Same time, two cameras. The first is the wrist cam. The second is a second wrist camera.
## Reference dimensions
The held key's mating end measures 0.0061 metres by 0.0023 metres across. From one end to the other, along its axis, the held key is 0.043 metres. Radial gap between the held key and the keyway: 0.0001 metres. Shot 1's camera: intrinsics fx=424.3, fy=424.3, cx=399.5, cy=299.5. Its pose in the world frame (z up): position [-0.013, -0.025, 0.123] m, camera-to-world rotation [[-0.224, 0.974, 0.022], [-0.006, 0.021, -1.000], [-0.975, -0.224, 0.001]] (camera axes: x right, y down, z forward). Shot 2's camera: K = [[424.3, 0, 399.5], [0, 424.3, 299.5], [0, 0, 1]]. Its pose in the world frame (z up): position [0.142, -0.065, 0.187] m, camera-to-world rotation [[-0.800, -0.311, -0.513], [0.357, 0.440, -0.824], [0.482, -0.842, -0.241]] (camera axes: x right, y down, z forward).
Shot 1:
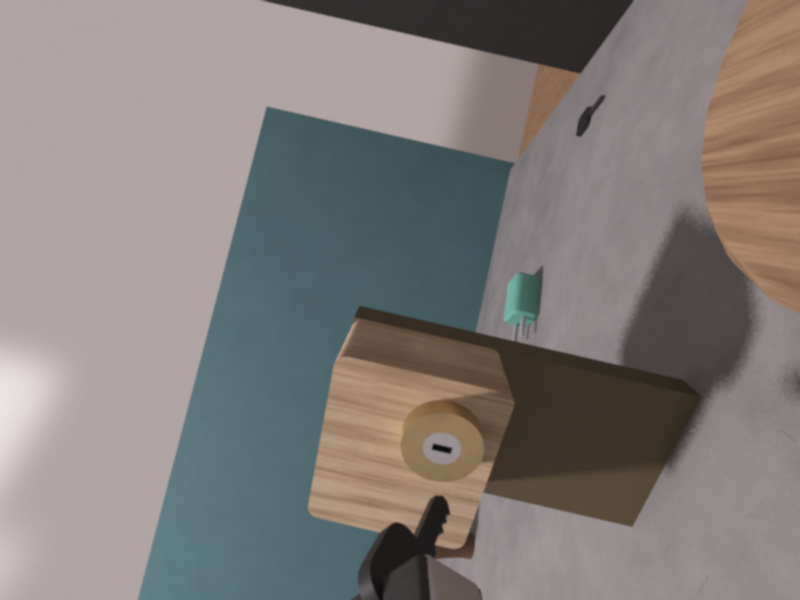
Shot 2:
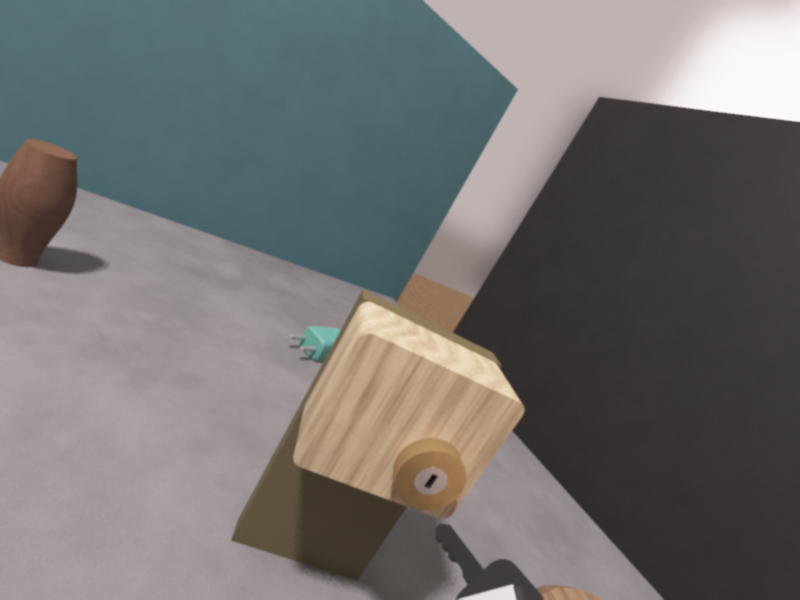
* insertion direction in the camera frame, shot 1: [0.08, -0.33, 0.94]
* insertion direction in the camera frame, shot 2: [-0.09, -0.32, 0.94]
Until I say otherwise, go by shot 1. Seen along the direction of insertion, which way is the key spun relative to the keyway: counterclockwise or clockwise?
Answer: It's spun clockwise.
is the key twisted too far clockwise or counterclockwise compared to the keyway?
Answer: clockwise
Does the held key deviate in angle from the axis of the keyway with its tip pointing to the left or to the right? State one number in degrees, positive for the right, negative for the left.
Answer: 13
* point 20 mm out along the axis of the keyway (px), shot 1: x=443, y=496
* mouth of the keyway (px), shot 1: x=442, y=448
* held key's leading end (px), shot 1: x=442, y=500
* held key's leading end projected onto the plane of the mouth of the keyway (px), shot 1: x=441, y=450
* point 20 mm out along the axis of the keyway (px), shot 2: x=440, y=526
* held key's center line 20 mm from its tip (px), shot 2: x=473, y=574
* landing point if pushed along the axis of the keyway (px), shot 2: x=429, y=480
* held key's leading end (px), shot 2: x=439, y=527
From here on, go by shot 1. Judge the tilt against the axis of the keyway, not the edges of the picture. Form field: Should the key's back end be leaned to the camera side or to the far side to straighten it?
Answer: The back end should be leaned 15° to the far side.
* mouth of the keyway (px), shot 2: x=431, y=481
